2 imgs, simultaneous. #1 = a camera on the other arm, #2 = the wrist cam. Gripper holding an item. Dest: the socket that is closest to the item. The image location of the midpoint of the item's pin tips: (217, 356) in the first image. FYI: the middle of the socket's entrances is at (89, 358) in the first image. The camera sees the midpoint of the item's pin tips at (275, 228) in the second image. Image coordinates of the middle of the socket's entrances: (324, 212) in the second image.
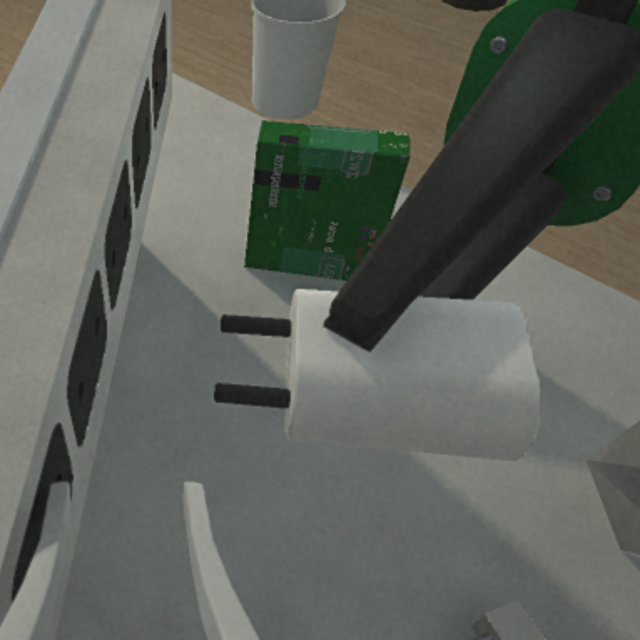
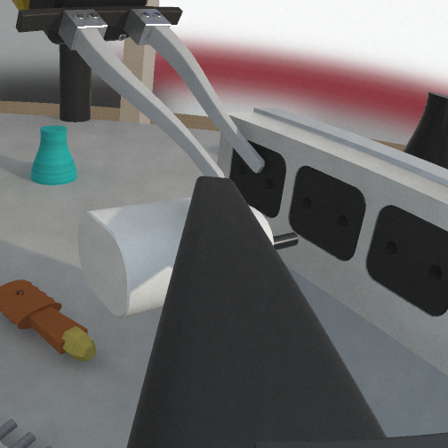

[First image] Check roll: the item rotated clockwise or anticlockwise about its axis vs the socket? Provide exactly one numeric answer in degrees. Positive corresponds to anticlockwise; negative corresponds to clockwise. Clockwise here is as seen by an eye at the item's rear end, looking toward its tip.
4
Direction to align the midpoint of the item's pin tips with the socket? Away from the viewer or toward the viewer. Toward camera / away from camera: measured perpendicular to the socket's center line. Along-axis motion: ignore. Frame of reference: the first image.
toward
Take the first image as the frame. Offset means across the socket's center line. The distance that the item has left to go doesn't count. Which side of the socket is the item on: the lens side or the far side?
the far side
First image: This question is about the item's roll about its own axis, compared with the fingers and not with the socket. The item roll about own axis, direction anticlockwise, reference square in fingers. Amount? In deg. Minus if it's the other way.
4
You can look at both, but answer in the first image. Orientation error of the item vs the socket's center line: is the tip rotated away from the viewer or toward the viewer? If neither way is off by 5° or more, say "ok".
ok
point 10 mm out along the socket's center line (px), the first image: (131, 362)
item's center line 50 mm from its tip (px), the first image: (448, 375)
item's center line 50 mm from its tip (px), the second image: (142, 255)
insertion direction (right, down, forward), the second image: [0.84, -0.16, 0.52]
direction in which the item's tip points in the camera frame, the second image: [0.83, -0.14, 0.53]
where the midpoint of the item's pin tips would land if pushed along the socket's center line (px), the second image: (331, 216)
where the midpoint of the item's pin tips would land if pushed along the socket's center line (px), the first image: (92, 344)
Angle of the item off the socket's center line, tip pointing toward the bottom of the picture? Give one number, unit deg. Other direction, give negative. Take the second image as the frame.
1
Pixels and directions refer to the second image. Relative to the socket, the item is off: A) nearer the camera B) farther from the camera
A
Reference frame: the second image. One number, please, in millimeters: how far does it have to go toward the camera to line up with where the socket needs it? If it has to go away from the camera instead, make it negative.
-3.4 mm
